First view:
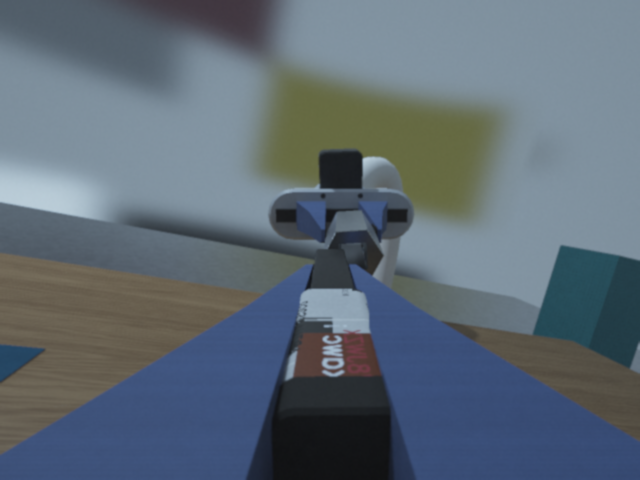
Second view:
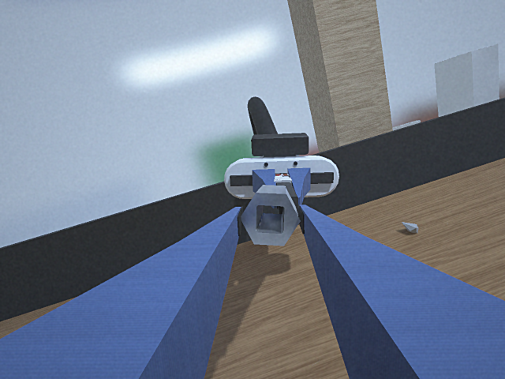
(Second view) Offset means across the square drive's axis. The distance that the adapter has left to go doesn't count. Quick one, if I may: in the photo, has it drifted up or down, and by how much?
Up, 2 mm

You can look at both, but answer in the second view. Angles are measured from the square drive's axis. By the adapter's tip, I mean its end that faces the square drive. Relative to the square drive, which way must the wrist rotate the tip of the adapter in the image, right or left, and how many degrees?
Left, 3 degrees

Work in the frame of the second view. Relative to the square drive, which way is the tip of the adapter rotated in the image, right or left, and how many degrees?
Right, 3 degrees

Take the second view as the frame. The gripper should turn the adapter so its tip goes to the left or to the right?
So the tip goes to the left.

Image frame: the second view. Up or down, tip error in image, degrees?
Down 5°

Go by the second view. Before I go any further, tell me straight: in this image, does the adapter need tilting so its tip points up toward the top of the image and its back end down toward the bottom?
Yes

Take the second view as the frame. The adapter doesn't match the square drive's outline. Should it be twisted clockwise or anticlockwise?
anticlockwise

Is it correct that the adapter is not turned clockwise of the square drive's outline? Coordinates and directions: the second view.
No

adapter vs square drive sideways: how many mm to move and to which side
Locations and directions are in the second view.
10 mm, right

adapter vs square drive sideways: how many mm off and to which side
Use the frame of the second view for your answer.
10 mm, left

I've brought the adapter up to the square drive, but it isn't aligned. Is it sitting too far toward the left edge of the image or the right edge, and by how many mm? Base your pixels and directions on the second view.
The left edge, 10 mm
